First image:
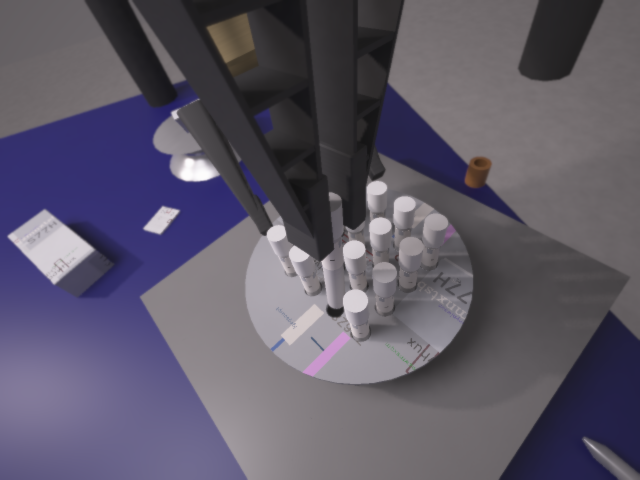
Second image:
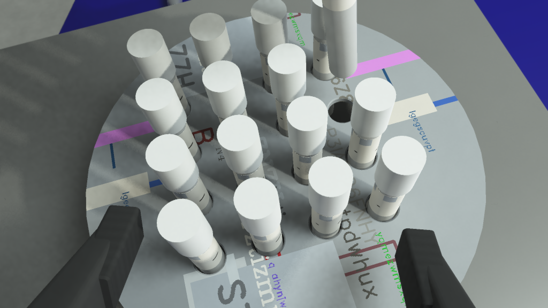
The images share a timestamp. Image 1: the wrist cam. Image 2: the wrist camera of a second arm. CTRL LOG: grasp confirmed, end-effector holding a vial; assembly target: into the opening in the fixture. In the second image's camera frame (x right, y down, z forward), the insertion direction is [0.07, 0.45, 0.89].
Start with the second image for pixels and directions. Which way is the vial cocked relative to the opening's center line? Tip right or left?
Right
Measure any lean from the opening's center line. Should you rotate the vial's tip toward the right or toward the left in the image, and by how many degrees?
Toward the left, 5°
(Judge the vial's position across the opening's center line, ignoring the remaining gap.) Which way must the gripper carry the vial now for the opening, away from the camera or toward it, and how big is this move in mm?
Toward the camera, 5.0 mm.
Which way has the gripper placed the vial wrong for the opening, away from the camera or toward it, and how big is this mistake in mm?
Away from the camera, 5.0 mm.
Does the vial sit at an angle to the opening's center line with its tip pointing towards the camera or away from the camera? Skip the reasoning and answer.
Away
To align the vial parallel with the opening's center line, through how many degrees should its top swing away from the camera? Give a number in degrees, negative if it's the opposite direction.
4
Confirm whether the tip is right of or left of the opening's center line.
Left
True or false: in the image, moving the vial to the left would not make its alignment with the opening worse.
False
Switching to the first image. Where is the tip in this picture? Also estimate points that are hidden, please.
(336, 301)
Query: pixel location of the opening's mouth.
(335, 308)
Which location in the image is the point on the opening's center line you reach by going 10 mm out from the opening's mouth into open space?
(333, 300)
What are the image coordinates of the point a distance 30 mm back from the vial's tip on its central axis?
(332, 264)
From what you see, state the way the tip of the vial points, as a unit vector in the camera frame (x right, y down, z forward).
[0.10, 0.67, 0.74]
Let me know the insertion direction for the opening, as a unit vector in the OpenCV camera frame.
[0.16, 0.59, 0.79]
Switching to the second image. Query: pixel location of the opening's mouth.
(342, 109)
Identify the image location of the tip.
(343, 67)
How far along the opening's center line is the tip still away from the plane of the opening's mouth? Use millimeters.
17.4 mm
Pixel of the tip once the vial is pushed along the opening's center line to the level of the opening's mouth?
(339, 97)
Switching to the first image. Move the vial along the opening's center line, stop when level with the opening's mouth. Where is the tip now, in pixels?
(340, 315)
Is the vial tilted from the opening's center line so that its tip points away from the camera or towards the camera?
Towards
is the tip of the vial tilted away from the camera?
no
